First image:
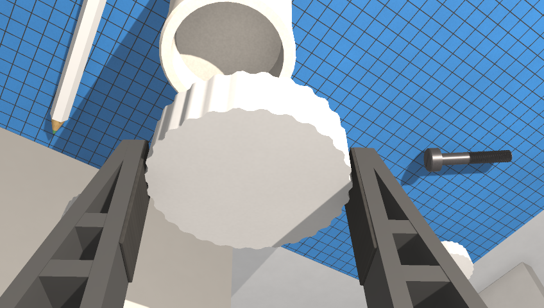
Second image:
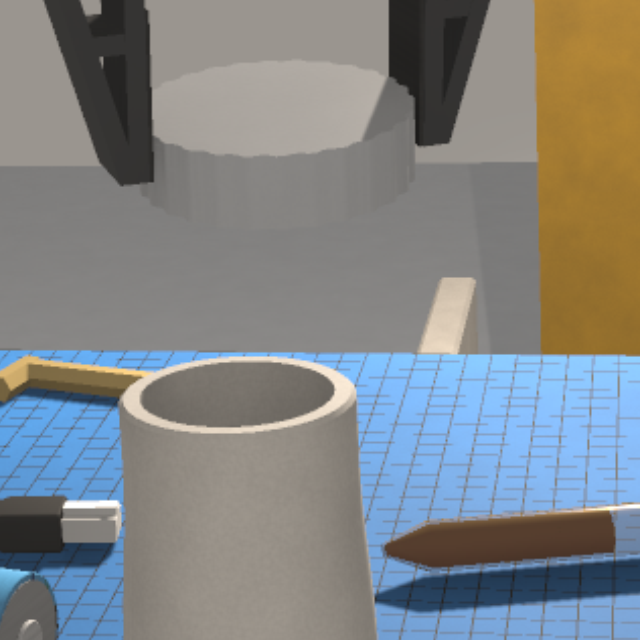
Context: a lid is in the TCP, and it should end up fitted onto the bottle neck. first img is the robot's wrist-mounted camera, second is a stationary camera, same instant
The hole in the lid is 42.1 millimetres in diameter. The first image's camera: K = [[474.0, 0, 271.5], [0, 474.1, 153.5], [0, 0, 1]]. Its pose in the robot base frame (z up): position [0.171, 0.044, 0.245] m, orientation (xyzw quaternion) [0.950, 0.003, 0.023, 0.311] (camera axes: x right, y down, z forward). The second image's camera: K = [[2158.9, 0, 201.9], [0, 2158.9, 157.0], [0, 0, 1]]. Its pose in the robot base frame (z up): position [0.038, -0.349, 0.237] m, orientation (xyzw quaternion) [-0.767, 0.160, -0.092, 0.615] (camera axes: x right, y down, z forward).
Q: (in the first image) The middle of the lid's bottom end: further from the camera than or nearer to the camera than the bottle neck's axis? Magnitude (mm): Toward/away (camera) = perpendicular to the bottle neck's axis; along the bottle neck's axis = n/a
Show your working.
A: The first image: leading end at (251, 151), bottle neck at (227, 57)
The second image: leading end at (276, 175), bottle neck at (237, 392)
Let g be the gap along the axis, d the offset away from the first image's camera, and s the offset to the right in the first image
s ≈ 7.0 mm
In the first image it looks 21.7 mm out along the axis: 0.42 g + 0.91 d - 0.05 s = 21.7
In the second image it looks 35.7 mm out along the axis: 0.94 g - 0.32 d + 0.1 s = 35.7
Solving: g = 39.3 mm, d = 6.1 mm
Answer: further, 6.1 mm
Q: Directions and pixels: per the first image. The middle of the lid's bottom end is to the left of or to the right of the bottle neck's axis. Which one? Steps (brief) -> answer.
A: Leading end at (251, 151), bottle neck at (227, 57)
Gap along the axis ≈ 39.2 mm
Pushed straight on, it lands at (250, 76)
Its miss has a component of 23.0 px to the right
Scale that way ≈ 3.28 px/mm
Offset = 23.0 / 3.28 = 7.0 mm
Answer: right
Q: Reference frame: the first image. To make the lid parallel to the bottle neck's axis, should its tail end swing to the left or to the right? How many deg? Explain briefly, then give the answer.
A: Leading end at (251, 151)
10 mm back along its center line: (249, 181)
If it were straight, that would be at (251, 177)
The difference has a component of 1.9 px to the left
At about 4.39 px/mm, that's 1.9 / 4.39 = 0.4 mm
Its tail end leans asin(0.4 / 10) = 2° that way, so its leading end points to the right
Answer: right, 2 degrees
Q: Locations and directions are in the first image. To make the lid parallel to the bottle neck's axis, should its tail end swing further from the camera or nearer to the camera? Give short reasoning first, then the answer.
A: Leading end at (251, 151)
10 mm back along its center line: (249, 181)
If it were straight, that would be at (251, 177)
The difference has a component of 4.6 px further from the camera
At about 3.41 px/mm, that's 4.6 / 3.41 = 1.3 mm
Its tail end leans asin(1.3 / 10) = 7° that way, so its leading end points nearer to the camera
Answer: nearer
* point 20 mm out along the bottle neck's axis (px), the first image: (225, 89)
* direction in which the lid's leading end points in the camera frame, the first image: [0.01, -0.69, 0.72]
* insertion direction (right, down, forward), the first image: [-0.04, -0.59, 0.80]
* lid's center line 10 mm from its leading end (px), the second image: (274, 119)
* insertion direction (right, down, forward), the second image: [0.06, 0.97, 0.23]
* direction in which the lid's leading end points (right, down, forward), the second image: [0.05, 0.93, 0.36]
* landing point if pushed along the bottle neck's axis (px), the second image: (287, 397)
